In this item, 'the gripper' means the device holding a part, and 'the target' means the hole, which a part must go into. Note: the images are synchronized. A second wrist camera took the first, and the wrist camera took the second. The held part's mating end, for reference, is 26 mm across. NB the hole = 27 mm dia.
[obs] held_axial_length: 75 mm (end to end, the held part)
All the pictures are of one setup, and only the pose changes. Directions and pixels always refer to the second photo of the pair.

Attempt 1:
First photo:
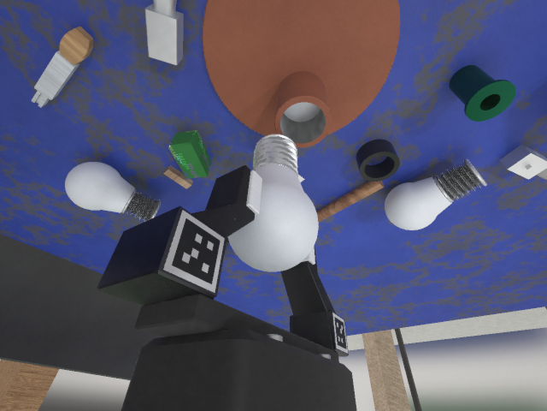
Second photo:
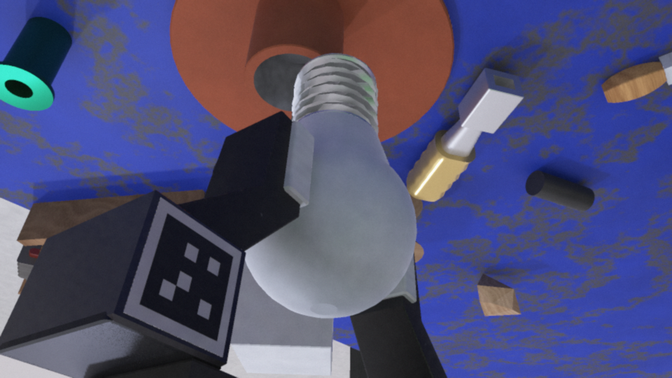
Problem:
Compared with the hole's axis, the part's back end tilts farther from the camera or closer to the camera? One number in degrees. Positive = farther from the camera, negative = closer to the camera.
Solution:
-3.7

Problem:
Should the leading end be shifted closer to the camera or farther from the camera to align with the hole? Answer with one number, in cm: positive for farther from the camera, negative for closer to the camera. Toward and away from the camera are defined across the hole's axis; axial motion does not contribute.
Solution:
1.3
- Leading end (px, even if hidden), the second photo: [336, 85]
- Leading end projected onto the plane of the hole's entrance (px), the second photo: [337, 60]

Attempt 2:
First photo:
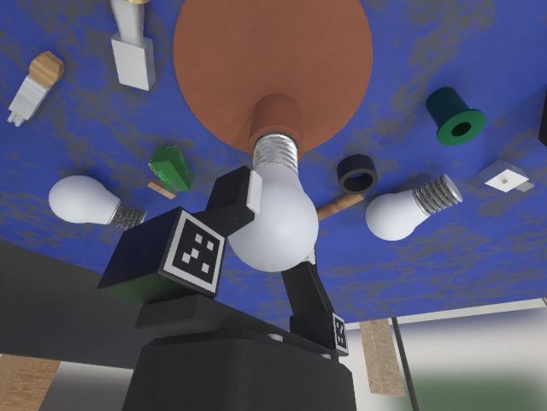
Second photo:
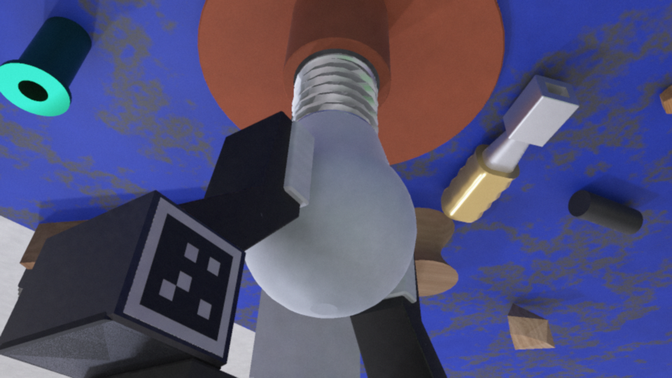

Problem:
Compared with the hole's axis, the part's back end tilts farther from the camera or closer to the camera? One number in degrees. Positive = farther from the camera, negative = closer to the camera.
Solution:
0.0

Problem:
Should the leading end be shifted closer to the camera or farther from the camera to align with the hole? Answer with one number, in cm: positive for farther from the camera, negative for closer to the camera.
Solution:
0.0
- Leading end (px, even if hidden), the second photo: [336, 85]
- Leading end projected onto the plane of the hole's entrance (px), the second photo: [336, 84]

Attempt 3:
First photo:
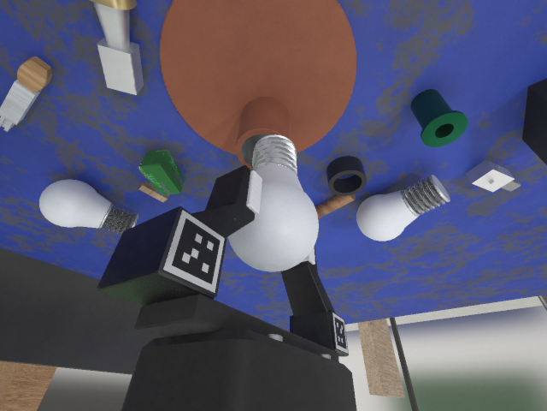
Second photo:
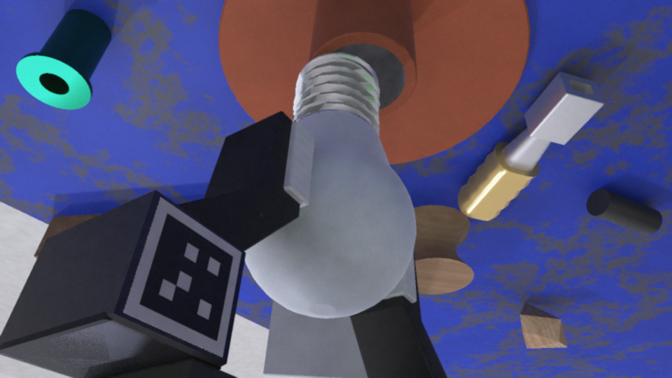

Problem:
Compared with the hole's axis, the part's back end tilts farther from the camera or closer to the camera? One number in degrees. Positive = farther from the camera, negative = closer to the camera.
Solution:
0.0

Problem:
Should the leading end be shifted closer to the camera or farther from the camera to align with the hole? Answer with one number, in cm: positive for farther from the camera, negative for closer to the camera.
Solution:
-0.2
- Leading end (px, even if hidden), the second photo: [338, 84]
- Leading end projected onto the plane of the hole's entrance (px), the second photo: [338, 83]
